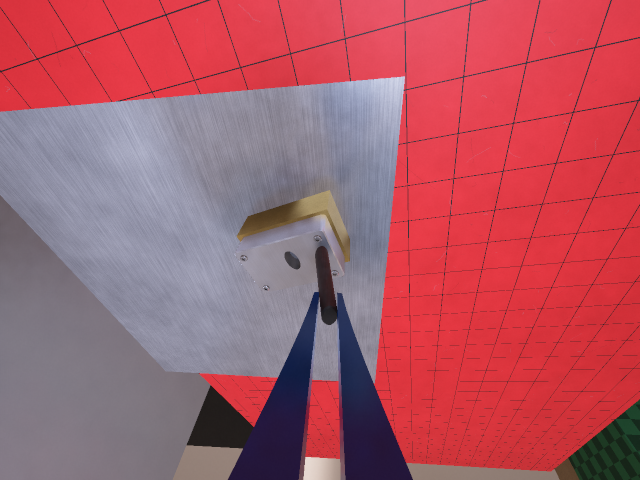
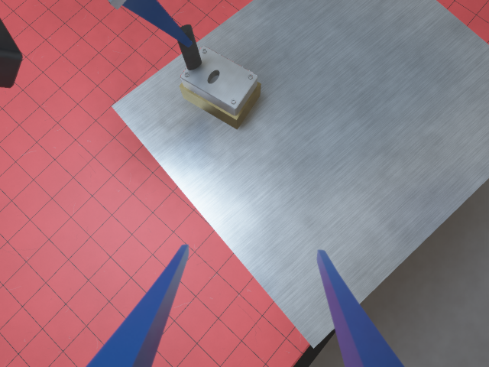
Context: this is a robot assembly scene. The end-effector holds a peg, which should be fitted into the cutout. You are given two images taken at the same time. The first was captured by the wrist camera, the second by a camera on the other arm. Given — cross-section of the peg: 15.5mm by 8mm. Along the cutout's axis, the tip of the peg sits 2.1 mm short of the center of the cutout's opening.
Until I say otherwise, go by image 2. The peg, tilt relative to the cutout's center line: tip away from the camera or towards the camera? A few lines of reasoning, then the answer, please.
If it were straight, the peg would be seen about 33° from end-on
It's seen about 43° from end-on
Its back end leans 43 - 33 = 10° away from the camera, so its tip points towards the camera
=> Towards
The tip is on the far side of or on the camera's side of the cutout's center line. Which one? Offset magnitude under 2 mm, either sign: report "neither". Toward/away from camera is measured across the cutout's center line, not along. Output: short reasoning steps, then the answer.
Image 2: tip at [194, 65], cutout at [213, 76]
Image 1: tip at [321, 254], cutout at [292, 260]
Let g be the gap along the axis, d the offset away from image 2's camera, and s the offset to the right in image 2
s ≈ -14.8 mm
In image 2 it looks 12.5 mm out along the axis: 0.51 g + 0.86 d + 0.04 s = 12.5
In image 1 it looks -7.6 mm out along the axis: 0.7 g + 0.11 d + 0.71 s = -7.6
Solving: g = 1.9 mm, d = 14.1 mm
=> Far side
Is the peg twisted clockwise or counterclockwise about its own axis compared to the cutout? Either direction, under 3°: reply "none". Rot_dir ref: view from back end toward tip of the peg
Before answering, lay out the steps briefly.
Across its tip, its midline runs from [188, 69] to [200, 62]
Matched to the cutout, that would run from [190, 71] to [199, 60]
So it's rolled about 22° clockwise
=> Clockwise
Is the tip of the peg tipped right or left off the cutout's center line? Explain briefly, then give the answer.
Tip at [194, 65]
30 mm back along its center line: [186, 41]
If it were straight, that would be at [189, 46]
The difference has a component of 1.6 px left
At about 1.18 px/mm, that's 1.6 / 1.18 = 1.4 mm
Its back end leans asin(1.4 / 30) = 3° that way, so its tip points right
=> Right
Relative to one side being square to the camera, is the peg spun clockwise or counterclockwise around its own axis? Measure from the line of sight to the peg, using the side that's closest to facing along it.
Counterclockwise
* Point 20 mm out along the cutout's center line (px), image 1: [286, 284]
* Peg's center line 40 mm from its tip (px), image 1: [328, 310]
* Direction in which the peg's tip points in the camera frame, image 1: [-0.09, -0.64, 0.77]
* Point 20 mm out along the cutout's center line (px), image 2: [211, 64]
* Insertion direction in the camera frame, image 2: [0.01, 0.23, 0.97]
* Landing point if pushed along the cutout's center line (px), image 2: [195, 67]
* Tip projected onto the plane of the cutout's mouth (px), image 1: [321, 252]
